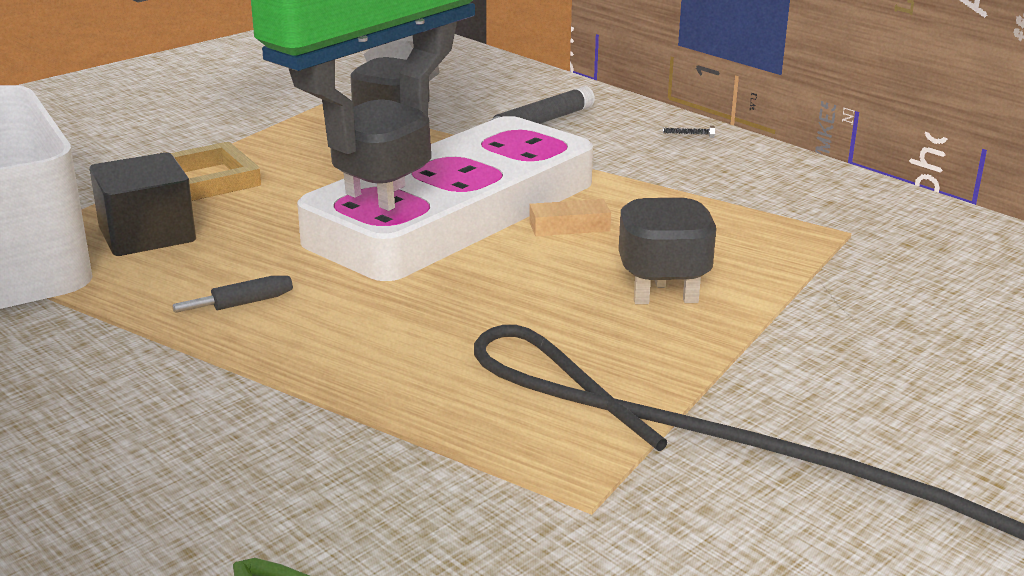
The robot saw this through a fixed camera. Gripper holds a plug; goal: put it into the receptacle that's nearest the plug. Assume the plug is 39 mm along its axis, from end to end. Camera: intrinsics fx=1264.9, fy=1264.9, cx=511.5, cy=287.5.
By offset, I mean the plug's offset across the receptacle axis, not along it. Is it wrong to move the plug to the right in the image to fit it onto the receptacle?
Yes

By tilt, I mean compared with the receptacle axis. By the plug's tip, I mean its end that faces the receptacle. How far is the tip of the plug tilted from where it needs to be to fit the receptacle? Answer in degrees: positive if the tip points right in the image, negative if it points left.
+2.2°

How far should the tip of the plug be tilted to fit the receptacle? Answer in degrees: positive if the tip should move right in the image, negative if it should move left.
-2.2°

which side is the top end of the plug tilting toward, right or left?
left

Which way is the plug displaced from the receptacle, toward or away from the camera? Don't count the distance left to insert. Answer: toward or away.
toward

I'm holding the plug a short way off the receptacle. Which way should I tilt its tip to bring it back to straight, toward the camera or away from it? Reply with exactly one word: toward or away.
toward

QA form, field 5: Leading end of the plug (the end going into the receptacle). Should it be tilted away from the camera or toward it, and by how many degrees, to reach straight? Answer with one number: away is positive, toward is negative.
-2.2°

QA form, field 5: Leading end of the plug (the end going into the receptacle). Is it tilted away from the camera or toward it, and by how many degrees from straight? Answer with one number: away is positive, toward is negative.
2.2°
